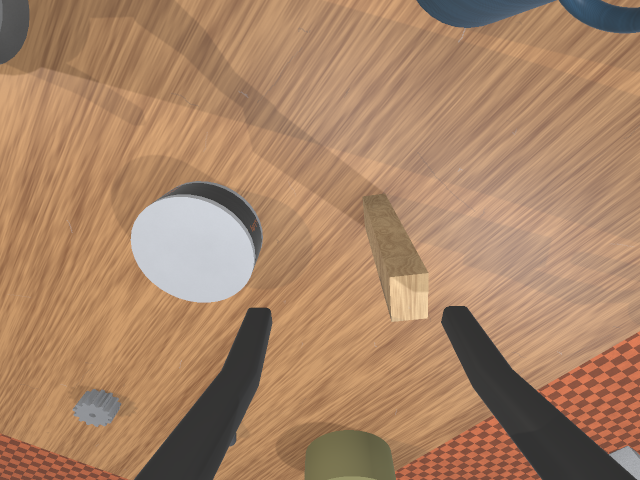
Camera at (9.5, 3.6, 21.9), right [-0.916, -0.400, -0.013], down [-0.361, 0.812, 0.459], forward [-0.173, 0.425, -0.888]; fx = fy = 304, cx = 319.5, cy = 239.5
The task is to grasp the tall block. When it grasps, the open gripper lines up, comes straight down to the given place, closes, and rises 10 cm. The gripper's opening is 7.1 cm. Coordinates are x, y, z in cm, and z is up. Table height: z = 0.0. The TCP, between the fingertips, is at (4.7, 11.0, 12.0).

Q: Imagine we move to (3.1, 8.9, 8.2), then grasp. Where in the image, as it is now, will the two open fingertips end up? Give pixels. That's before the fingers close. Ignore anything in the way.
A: (327, 247) and (467, 245)

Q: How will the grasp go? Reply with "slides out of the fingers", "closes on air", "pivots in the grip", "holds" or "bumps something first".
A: holds

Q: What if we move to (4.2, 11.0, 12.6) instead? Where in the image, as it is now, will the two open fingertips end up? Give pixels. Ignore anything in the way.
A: (281, 331) and (458, 330)

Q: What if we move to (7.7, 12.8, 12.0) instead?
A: (191, 324) and (358, 323)
